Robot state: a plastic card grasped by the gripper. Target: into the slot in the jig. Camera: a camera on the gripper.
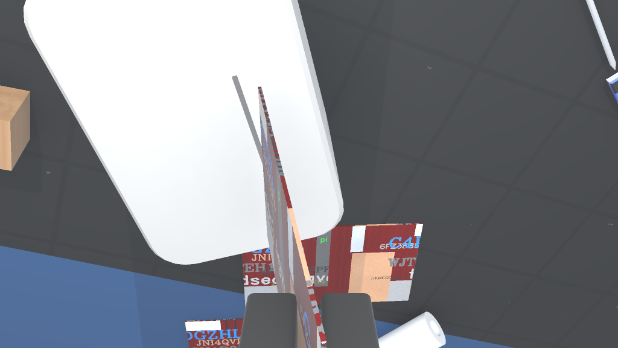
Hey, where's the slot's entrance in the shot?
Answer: (261, 155)
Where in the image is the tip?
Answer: (264, 167)
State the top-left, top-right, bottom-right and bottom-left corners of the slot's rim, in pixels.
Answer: (232, 79), (237, 77), (286, 218), (281, 219)
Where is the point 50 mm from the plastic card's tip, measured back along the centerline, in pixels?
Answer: (290, 290)
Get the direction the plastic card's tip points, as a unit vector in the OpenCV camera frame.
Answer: [-0.18, -0.57, 0.80]
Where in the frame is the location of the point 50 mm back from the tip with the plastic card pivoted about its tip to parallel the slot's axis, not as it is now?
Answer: (267, 295)
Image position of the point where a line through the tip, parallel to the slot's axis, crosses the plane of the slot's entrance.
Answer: (264, 162)
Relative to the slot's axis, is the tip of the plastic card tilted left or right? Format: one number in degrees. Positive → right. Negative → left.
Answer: -6
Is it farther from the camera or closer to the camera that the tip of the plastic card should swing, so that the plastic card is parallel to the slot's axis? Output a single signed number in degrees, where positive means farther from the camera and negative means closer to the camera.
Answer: -1
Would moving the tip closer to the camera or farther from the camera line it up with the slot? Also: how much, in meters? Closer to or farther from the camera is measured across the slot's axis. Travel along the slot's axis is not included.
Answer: Closer, 0.003 m
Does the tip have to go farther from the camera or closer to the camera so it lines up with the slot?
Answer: Closer
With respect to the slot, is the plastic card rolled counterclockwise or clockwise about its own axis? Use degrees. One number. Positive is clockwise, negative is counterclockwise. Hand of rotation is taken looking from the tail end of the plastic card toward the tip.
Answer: 13
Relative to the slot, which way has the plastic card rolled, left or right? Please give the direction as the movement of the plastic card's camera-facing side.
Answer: Right
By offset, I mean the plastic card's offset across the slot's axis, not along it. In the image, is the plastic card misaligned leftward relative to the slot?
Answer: No
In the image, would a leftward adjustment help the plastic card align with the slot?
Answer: Yes
